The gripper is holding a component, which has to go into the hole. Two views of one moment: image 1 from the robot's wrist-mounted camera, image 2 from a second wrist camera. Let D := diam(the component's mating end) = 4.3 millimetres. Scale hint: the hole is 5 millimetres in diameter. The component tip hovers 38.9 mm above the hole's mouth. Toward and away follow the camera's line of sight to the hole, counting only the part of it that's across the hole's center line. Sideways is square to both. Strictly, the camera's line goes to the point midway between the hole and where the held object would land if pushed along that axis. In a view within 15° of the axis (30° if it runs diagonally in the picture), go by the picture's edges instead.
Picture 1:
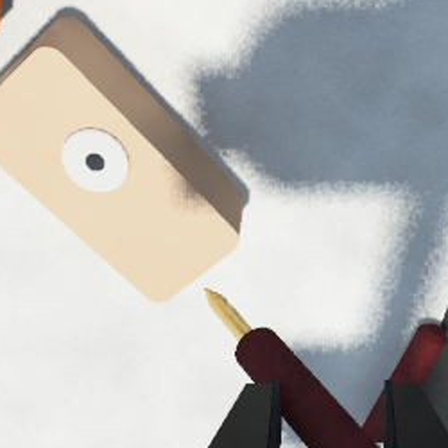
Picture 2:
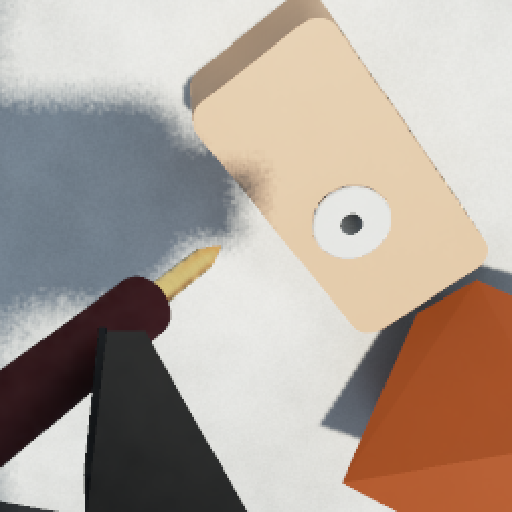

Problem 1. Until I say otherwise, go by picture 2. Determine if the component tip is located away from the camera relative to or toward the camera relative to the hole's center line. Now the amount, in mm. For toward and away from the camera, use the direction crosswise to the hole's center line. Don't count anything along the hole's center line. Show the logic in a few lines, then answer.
Picture 2: tip at (219, 246), hole at (351, 224)
Picture 1: tip at (205, 289), hole at (95, 162)
Let g be the gap along the axis, d the offset away from picture 2's camera, and s the offset to the right in picture 2
s ≈ -25.9 mm
In picture 2 it looks -5.1 mm out along the axis: 0.44 g + 0.89 d + 0.12 s = -5.1
In picture 1 it looks 14.1 mm out along the axis: 0.48 g - 0.58 d + 0.66 s = 14.1
Solving: g = 39.0 mm, d = -21.5 mm
=> toward, 21.5 mm
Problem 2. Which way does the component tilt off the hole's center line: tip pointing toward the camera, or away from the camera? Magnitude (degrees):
away, 11°
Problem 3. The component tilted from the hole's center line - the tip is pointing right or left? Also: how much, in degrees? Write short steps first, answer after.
Tip at (219, 246)
50 mm back along its center line: (55, 374)
If it were straight, that would be at (237, 405)
The difference has a component of 170.0 px left
At about 7.1 px/mm, that's 170.0 / 7.1 = 23.9 mm
Its back end leans asin(23.9 / 50) = 29° that way, so its tip points right
=> right, 29°
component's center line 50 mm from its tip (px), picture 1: (311, 411)
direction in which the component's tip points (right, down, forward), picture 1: [-0.50, -0.59, 0.64]
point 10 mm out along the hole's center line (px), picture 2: (359, 243)
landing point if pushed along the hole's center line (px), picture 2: (210, 167)
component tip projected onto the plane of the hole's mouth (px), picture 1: (221, 208)
